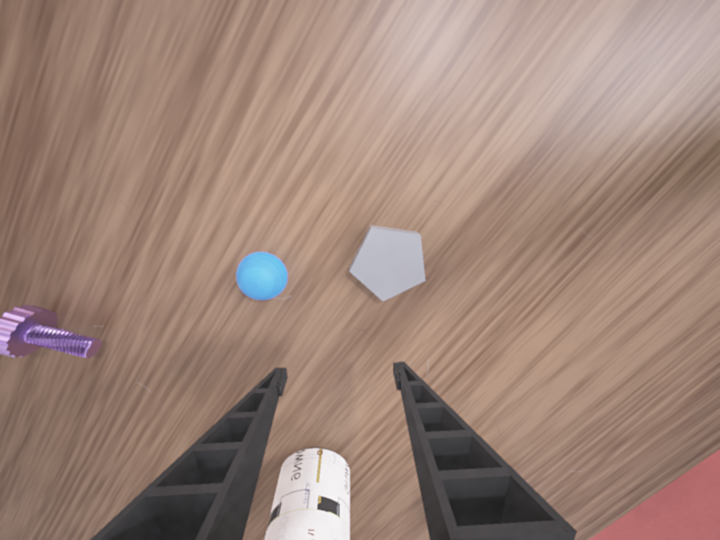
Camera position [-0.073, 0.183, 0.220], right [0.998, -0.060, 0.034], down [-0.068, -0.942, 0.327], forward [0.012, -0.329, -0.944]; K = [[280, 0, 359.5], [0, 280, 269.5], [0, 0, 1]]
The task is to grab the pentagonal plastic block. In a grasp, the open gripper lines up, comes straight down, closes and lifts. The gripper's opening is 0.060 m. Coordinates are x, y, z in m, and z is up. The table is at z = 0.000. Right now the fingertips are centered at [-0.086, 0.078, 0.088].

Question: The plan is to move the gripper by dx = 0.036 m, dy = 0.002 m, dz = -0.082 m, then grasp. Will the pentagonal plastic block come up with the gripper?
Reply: No
